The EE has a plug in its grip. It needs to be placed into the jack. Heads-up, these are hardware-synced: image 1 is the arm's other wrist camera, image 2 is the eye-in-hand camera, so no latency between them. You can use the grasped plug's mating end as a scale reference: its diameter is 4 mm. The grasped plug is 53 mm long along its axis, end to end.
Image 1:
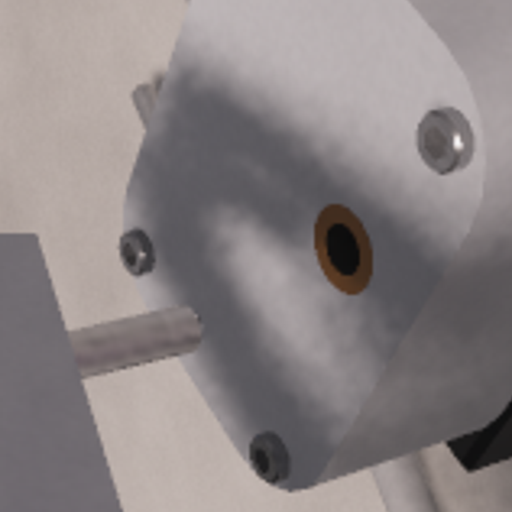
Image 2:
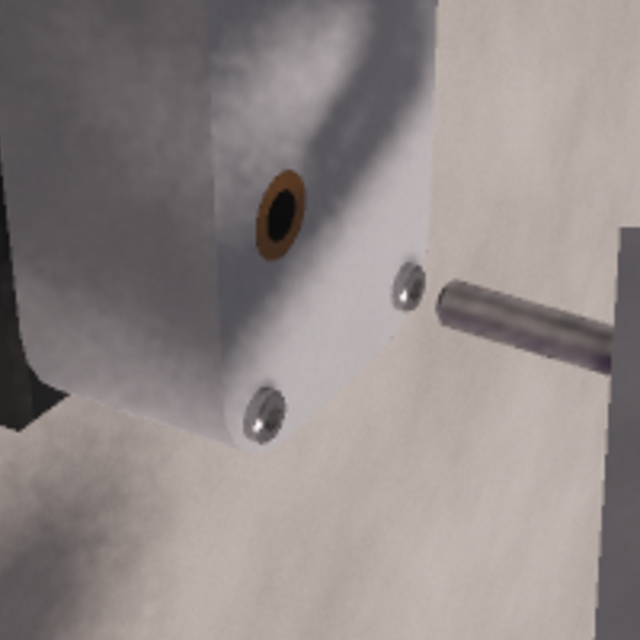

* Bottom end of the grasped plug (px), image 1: (193, 326)
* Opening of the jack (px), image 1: (343, 249)
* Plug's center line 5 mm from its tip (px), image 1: (139, 339)
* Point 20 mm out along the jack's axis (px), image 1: (141, 309)
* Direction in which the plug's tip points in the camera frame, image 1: [0.93, -0.22, 0.29]
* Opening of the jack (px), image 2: (280, 215)
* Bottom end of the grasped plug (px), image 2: (442, 300)
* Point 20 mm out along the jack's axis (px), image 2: (490, 275)
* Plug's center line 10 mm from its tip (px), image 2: (556, 334)
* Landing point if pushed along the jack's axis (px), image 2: (257, 246)
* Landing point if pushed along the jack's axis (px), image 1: (372, 272)
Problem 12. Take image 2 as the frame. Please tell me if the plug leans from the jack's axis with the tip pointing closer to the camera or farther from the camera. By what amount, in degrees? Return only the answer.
Closer, 3 degrees
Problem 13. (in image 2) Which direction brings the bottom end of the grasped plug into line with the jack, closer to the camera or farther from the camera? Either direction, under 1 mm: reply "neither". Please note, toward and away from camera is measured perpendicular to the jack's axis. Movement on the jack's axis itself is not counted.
Farther
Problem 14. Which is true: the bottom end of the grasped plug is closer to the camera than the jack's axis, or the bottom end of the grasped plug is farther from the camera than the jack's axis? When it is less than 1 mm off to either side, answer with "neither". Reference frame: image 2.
Closer
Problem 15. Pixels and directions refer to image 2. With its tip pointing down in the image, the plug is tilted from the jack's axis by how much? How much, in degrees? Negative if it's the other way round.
0
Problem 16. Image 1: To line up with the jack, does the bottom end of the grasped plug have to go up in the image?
Yes
